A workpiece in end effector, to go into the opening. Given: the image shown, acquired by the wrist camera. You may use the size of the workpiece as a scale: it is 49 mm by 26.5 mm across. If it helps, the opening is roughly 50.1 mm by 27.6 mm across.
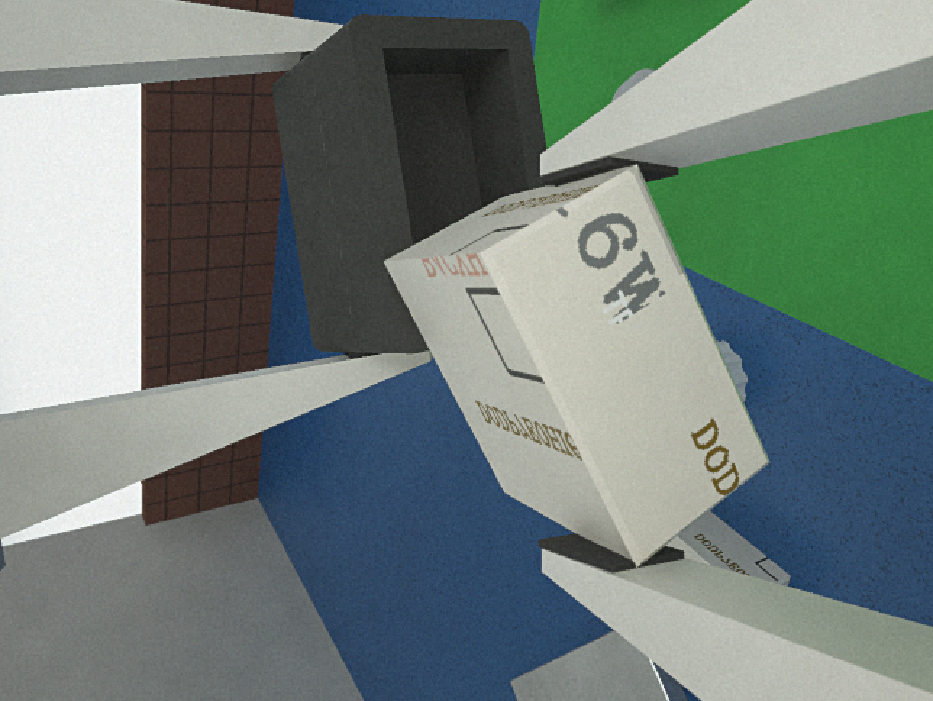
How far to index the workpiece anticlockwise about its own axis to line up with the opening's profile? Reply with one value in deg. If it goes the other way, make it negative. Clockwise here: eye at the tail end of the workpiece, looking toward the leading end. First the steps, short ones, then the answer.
Across its leading end, its midline runs from [446, 232] to [555, 448]
Matched to the opening, that would run from [485, 220] to [519, 465]
So it's rolled about 20° anticlockwise
=> -20
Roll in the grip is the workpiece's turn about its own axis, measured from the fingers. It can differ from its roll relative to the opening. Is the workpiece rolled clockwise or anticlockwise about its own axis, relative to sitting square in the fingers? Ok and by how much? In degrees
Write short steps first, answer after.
Across its leading end, its midline runs from [446, 232] to [555, 448]
Square in the fingers, that would run from [505, 219] to [499, 468]
So it's rolled about 30° anticlockwise
=> 30 degrees anticlockwise
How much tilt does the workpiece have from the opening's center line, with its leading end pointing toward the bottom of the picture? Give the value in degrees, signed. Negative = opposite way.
-2
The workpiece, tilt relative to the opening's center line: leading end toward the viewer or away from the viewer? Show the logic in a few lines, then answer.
Leading end at [502, 343]
30 mm back along its center line: [577, 356]
If it were straight, that would be at [603, 343]
The difference has a component of 25.6 px toward the viewer
At about 5.04 px/mm, that's 25.6 / 5.04 = 5.1 mm
Its tail end leans asin(5.1 / 30) = 10° that way, so its leading end points away from the viewer
=> away
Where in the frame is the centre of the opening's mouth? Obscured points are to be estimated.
[468, 178]
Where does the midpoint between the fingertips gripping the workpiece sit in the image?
[571, 358]
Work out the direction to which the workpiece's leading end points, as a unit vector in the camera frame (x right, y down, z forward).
[-0.41, 0.00, 0.91]
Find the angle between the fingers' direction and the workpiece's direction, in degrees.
10
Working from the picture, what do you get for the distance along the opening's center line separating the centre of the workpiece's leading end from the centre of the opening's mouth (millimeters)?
4.2
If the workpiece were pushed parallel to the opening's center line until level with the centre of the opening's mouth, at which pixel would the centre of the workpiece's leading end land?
[491, 343]
